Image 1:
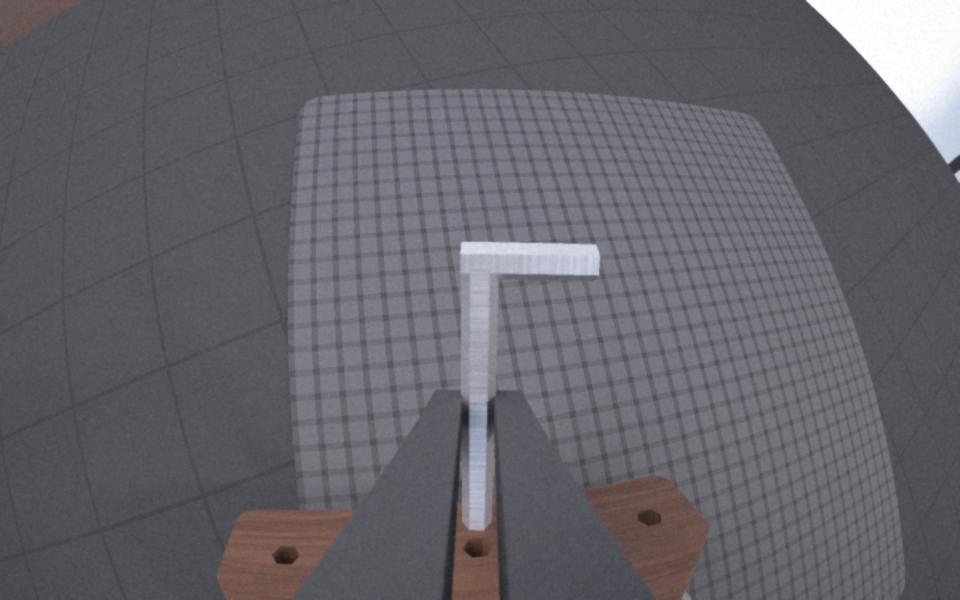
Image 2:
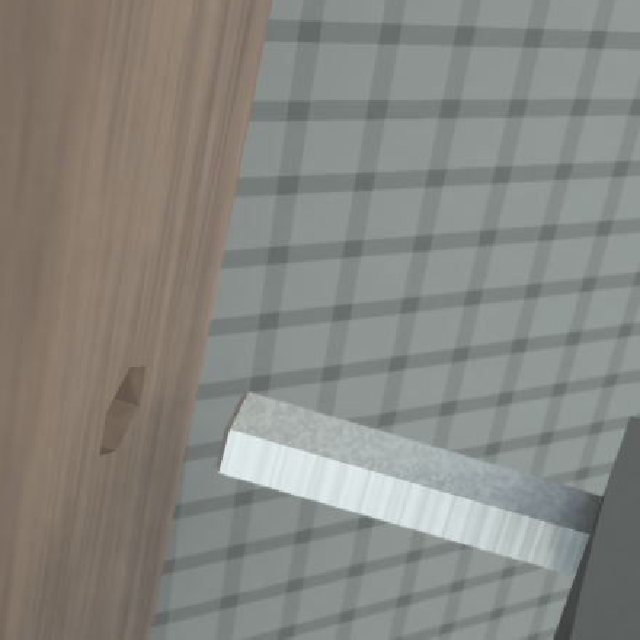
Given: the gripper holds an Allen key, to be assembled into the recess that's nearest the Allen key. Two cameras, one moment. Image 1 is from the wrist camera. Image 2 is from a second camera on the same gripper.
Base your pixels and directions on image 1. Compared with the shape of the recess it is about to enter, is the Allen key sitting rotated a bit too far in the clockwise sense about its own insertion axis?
Yes
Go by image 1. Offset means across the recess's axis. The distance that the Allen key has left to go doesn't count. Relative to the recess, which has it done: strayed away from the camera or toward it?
away
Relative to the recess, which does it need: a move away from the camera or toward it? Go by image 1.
toward
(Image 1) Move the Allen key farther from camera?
No
